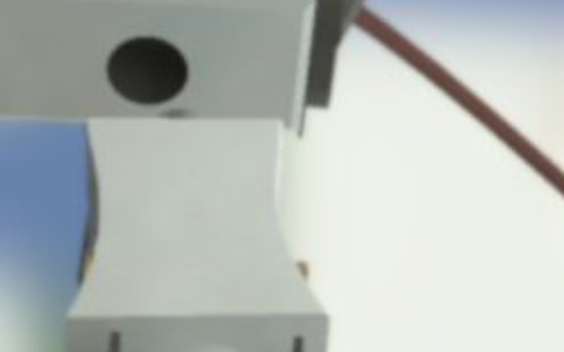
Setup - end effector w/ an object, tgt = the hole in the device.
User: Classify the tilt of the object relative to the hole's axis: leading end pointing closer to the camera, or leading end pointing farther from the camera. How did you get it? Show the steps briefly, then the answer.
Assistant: If it were straight, the object would be seen about 37° from end-on
It's seen about 26° from end-on
Its rear end leans 37 - 26 = 11° closer to the camera, so its leading end points farther from the camera
Final answer: farther
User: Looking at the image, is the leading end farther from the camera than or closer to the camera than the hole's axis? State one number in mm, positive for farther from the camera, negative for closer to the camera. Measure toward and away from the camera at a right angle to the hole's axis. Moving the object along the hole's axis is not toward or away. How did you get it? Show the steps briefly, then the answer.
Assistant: Leading end at [180, 141], hole at [147, 71]
Gap along the axis ≈ 7.0 mm
Pushed straight in, it lands at [181, 106]
Its miss has a component of 32.8 px farther from the camera
Scale that way ≈ 6.88 px/mm
Offset = 32.8 / 6.88 = 4.8 mm
Final answer: 4.8
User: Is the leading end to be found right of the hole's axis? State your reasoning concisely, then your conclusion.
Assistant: Leading end at [180, 141], hole at [147, 71]
Gap along the axis ≈ 7.0 mm
Pushed straight in, it lands at [181, 106]
Its miss has a component of 36.5 px right
Scale that way ≈ 8.32 px/mm
Offset = 36.5 / 8.32 = 4.4 mm
Final answer: yes
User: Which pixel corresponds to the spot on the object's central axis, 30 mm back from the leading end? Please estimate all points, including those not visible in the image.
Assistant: [189, 281]
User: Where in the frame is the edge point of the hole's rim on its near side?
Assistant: [149, 36]
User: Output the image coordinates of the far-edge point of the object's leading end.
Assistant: [178, 172]
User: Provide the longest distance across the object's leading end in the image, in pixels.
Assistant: 72 px
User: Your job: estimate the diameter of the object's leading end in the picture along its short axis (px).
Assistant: 64 px
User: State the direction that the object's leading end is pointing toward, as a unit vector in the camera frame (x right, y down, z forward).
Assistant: [-0.09, -0.48, 0.87]
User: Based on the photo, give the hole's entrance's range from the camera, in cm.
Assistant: 13.9 cm
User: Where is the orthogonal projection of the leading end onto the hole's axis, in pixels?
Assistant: [144, 105]
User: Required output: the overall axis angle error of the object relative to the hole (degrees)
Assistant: 11 deg
